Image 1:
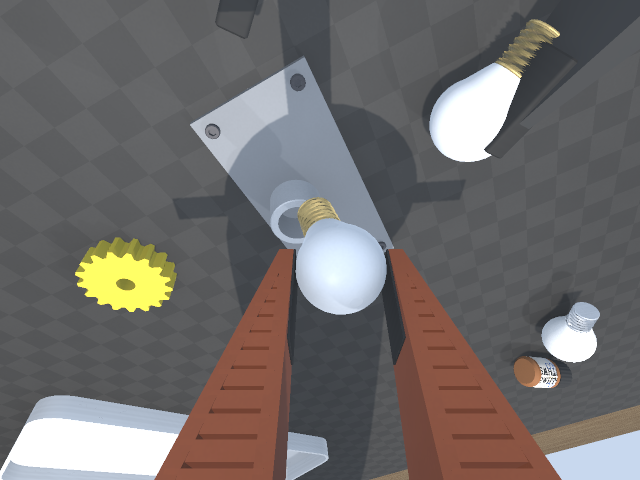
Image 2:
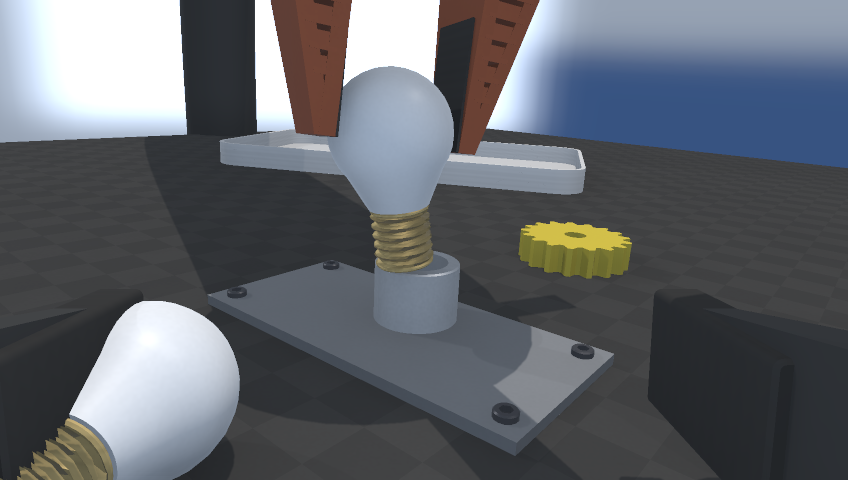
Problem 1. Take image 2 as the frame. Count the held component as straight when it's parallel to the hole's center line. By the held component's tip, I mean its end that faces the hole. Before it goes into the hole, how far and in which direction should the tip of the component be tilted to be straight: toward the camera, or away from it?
3.3° toward the camera
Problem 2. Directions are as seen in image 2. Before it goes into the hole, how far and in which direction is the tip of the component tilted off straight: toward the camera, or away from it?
3.3° away from the camera
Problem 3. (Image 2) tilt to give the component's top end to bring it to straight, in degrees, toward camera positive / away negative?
-3.3°
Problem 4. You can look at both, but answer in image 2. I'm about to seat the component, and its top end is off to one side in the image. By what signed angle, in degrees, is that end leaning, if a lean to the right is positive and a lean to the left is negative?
-8.0°
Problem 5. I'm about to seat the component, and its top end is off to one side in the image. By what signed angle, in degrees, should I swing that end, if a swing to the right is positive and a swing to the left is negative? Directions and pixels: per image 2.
8.0°
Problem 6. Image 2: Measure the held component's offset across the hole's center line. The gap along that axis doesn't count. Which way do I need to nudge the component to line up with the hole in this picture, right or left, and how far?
Right, 3.1 mm
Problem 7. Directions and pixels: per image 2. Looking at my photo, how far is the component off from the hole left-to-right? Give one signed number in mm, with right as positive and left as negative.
-3.1 mm
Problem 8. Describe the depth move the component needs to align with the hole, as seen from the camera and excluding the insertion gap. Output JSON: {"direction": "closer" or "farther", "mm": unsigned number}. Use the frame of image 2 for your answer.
{"direction": "farther", "mm": 8.5}
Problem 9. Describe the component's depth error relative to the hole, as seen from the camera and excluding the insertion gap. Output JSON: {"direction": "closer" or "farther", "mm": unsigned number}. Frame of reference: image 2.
{"direction": "closer", "mm": 8.5}
